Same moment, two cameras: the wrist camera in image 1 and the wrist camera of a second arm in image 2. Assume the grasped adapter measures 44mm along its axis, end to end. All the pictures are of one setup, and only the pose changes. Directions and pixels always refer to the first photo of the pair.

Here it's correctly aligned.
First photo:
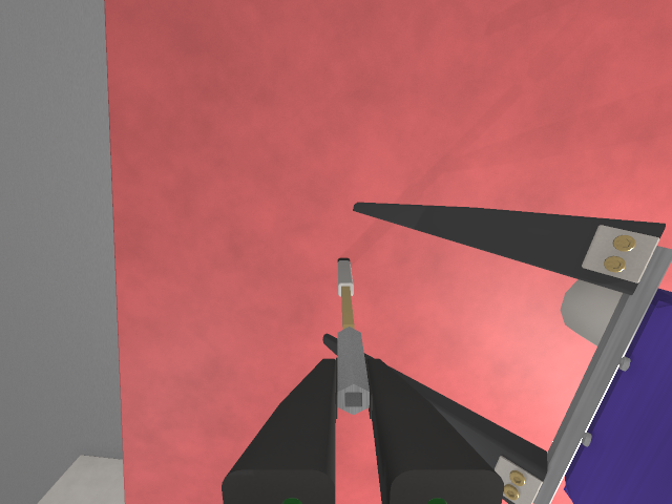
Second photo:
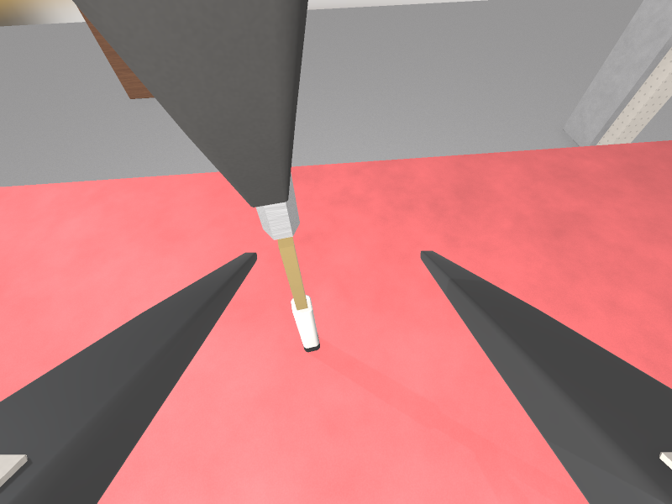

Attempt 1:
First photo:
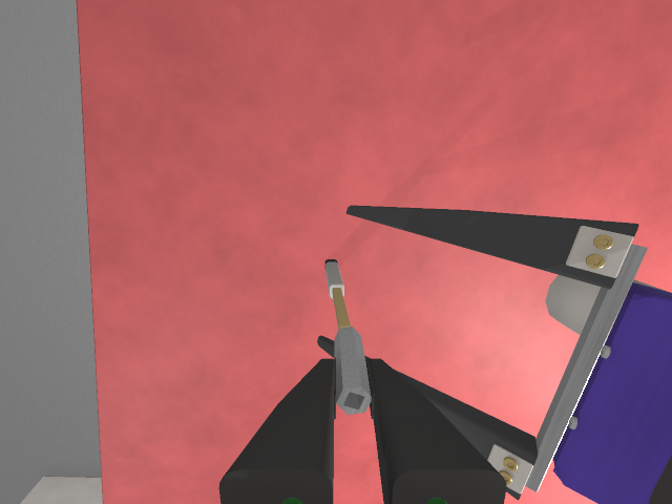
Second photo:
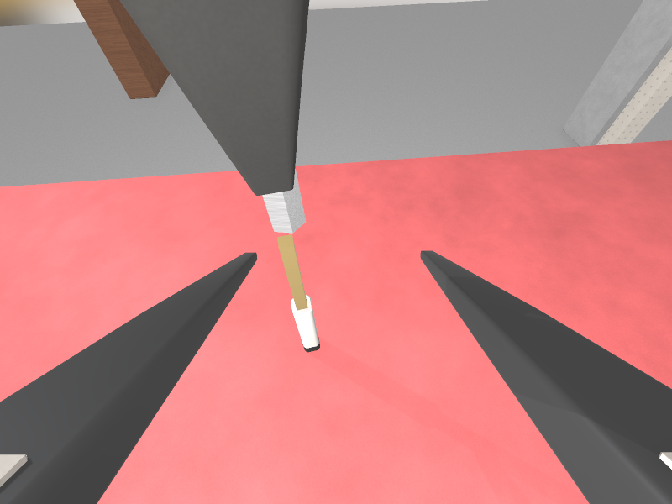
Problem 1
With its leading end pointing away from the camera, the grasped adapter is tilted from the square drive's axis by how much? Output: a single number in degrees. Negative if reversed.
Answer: -1
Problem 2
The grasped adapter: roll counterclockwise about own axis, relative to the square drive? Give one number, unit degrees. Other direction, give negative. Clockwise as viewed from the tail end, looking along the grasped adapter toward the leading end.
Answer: -21
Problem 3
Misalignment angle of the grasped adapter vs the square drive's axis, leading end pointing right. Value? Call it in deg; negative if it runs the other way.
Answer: 3
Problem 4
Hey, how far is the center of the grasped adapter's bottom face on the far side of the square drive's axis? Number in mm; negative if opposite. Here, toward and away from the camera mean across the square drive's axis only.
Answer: -2.7
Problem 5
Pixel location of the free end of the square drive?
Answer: [345, 330]
